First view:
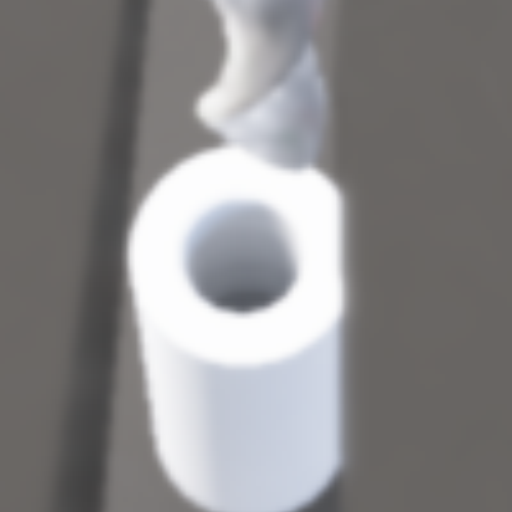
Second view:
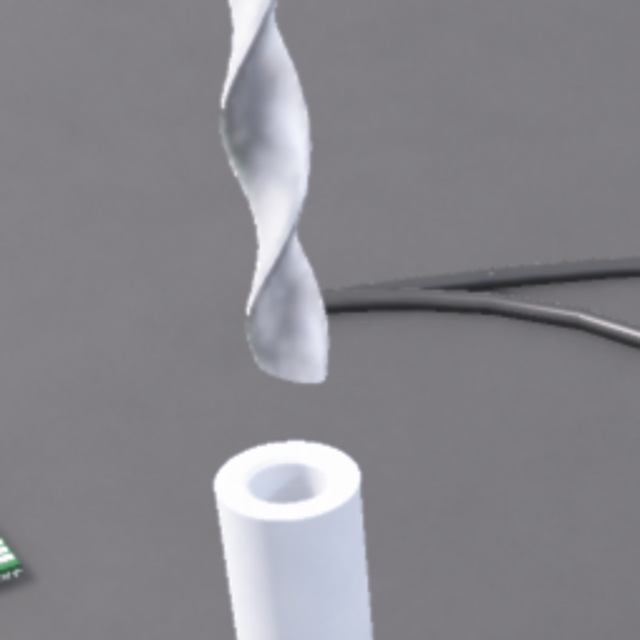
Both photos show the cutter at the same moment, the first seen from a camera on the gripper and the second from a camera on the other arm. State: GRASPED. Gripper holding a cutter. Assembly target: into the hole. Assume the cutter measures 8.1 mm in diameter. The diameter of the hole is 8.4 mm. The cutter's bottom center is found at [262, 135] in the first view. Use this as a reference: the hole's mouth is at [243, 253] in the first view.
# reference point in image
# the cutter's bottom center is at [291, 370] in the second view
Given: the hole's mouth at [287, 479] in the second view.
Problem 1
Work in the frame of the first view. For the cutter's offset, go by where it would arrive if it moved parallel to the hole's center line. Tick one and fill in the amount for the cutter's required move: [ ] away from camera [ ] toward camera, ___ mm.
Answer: Toward camera, 4.0 mm
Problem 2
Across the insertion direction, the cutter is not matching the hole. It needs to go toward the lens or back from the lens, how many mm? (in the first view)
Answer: Toward the lens, 4.0 mm.
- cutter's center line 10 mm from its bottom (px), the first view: [260, 71]
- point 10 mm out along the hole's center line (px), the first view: [240, 197]
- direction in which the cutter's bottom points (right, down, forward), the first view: [0.00, 0.56, 0.83]
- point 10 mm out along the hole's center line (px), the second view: [277, 394]
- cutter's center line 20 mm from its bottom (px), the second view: [270, 180]
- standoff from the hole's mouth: 10.4 mm
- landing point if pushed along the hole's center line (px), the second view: [300, 458]
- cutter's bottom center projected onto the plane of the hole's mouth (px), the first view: [264, 195]
